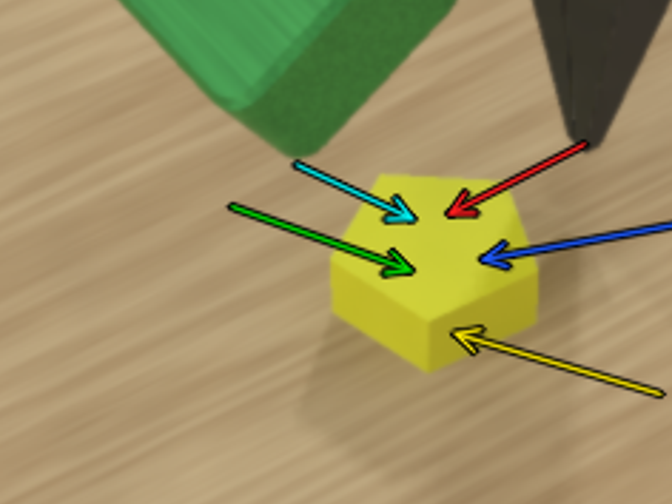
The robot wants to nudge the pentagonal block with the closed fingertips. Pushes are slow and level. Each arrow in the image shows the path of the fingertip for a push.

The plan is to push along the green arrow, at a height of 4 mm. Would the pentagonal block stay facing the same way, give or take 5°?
Yes

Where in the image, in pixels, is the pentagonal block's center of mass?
(436, 267)

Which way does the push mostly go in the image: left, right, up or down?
right

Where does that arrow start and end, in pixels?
From (231, 206) to (409, 270)
